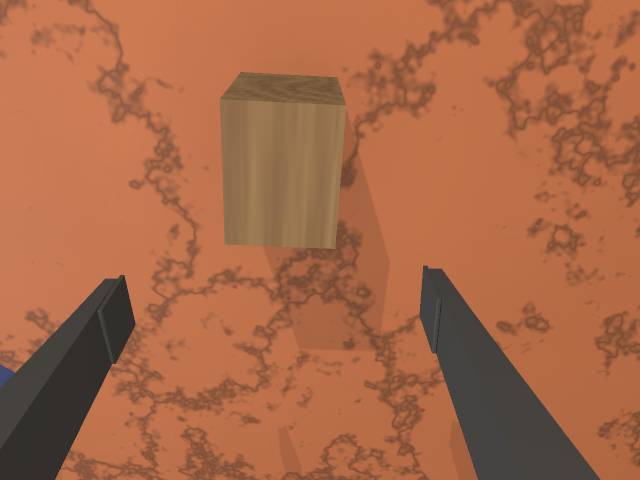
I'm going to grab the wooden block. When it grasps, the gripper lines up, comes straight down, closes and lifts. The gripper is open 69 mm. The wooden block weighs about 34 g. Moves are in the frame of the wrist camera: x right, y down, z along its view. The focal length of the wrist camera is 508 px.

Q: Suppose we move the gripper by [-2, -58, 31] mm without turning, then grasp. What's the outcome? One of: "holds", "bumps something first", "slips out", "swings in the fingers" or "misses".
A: holds

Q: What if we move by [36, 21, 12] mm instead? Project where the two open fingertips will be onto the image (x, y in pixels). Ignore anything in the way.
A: [285, 375] and [549, 367]

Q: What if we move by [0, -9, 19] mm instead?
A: [156, 260] and [407, 252]

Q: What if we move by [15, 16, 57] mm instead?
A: [235, 326] and [432, 320]

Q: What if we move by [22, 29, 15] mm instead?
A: [233, 401] and [492, 393]
